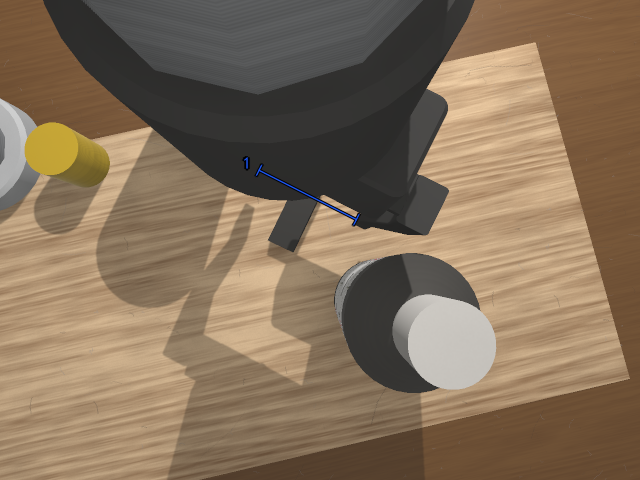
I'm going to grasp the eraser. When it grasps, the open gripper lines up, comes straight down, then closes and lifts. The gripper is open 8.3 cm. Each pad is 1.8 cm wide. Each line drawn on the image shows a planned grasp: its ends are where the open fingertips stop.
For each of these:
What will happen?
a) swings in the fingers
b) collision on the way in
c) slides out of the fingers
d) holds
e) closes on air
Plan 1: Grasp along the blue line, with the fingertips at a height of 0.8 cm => d
